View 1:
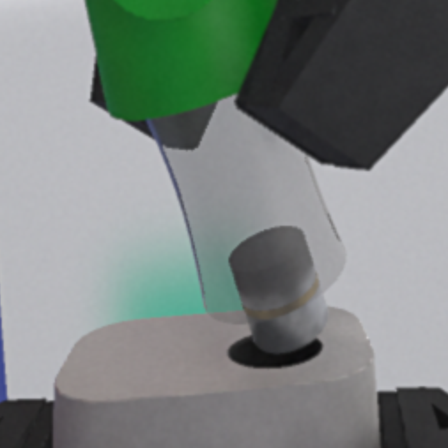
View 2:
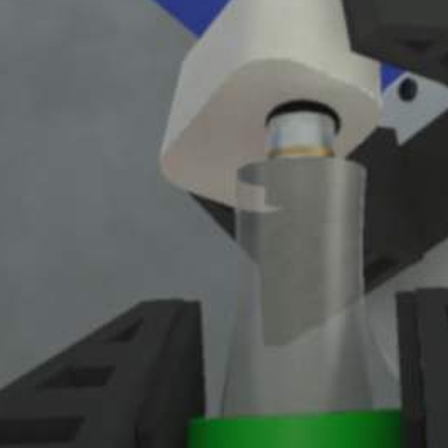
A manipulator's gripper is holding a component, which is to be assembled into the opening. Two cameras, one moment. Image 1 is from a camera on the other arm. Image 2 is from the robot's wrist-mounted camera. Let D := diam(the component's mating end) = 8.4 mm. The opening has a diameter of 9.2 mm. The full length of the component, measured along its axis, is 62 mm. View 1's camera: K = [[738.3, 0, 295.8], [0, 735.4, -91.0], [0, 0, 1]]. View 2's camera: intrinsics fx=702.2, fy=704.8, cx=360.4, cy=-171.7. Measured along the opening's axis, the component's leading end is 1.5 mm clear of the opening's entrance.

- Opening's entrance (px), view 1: (275, 348)
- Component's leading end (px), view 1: (291, 326)
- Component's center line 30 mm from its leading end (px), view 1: (206, 59)
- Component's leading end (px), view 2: (301, 122)
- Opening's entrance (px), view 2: (303, 123)
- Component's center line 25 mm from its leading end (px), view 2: (298, 373)
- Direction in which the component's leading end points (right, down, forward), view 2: [-0.04, -0.78, 0.63]
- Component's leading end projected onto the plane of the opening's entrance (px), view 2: (301, 112)
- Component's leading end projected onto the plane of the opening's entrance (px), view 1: (292, 341)

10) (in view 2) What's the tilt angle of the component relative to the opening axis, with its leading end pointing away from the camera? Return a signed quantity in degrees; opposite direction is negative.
-19

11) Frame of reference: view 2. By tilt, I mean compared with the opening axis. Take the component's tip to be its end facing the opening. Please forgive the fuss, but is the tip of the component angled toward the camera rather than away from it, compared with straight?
Yes

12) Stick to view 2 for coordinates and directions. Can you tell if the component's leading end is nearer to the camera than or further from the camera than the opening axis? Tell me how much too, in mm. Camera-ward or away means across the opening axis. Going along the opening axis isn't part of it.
Nearer, 2.3 mm

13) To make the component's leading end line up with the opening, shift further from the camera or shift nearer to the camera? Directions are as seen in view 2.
Further

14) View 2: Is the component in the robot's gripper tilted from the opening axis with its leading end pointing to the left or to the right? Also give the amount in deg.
Left, 3°

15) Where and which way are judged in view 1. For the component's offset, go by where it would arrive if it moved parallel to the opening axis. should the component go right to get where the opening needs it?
no

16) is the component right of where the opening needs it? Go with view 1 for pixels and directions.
yes

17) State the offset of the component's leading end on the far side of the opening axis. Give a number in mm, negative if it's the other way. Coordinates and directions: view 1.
1.5

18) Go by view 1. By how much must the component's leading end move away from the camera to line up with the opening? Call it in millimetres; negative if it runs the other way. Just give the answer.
-1.5
